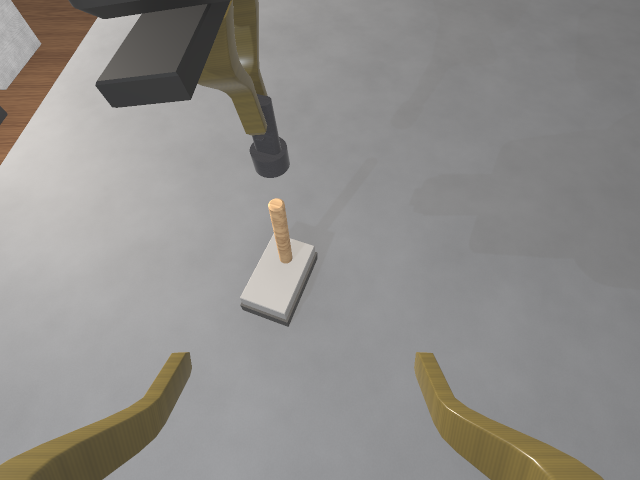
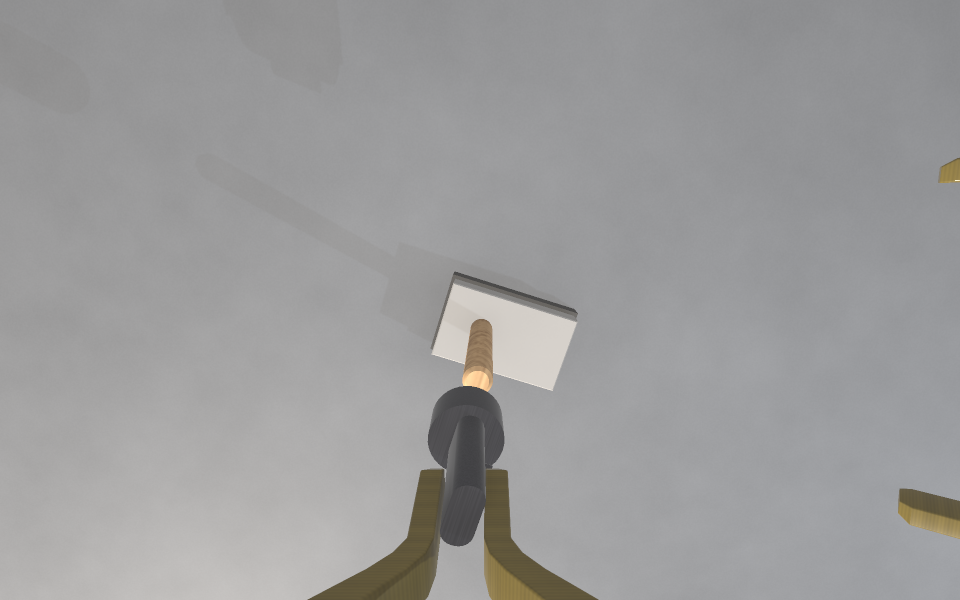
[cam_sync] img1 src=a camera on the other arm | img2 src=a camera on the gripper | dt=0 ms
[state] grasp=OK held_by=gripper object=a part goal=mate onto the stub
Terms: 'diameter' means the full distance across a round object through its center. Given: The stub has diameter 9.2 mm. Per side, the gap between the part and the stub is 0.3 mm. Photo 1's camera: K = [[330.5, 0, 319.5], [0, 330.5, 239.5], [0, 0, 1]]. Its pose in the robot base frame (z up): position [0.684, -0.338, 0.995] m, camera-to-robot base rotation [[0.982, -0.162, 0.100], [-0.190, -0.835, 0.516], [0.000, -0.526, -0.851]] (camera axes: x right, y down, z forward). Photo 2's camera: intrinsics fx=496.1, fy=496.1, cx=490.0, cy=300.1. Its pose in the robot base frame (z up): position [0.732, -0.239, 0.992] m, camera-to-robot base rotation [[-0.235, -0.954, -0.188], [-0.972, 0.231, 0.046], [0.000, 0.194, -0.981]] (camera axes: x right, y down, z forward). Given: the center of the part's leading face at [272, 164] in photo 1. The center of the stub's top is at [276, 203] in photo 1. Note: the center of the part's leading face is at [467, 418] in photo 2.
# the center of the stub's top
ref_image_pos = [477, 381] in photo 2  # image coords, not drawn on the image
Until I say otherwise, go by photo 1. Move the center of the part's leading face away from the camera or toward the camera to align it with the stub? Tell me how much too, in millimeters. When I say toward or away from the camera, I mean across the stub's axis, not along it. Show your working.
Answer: Photo 1: leading end at [272, 164], stub at [276, 203]
Photo 2: leading end at [467, 418], stub at [477, 381]
Let g be the gap along the axis, d the offset away from photo 1's camera, and s the offset to the right in photo 1
s ≈ 1.5 mm
In photo 1 it looks 18.5 mm out along the axis: 0.62 g + 0.78 d - 0.01 s = 18.5
In photo 2 it looks -1.9 mm across the axis (right is positive): -0.95 d - 0.32 s = -1.9
Solving: g = 28.0 mm, d = 1.5 mm
Answer: toward, 1.5 mm
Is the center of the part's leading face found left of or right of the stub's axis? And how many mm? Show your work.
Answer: Leading end at [272, 164], stub at [276, 203]
Gap along the axis ≈ 27.9 mm
Pushed straight on, it lands at [278, 201]
Its miss has a component of 2.8 px right
Scale that way ≈ 1.83 px/mm
Offset = 2.8 / 1.83 = 1.5 mm
Answer: right, 1.5 mm
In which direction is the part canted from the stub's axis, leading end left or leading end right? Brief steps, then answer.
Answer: Leading end at [272, 164]
10 mm back along its center line: [268, 149]
If it were straight, that would be at [269, 149]
The difference has a component of 1.1 px left
At about 2.21 px/mm, that's 1.1 / 2.21 = 0.5 mm
Its rear end leans asin(0.5 / 10) = 3° that way, so its leading end points right
Answer: right
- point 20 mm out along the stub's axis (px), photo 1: [271, 178]
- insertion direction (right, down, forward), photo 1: [0.00, 0.53, 0.85]
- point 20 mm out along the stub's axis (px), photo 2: [475, 409]
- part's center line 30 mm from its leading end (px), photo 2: [463, 494]
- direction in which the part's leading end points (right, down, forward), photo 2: [-0.02, -0.24, 0.97]
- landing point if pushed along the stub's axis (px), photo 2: [471, 378]
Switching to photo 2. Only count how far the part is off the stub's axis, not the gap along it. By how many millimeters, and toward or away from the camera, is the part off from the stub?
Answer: 1.0 mm toward the camera.
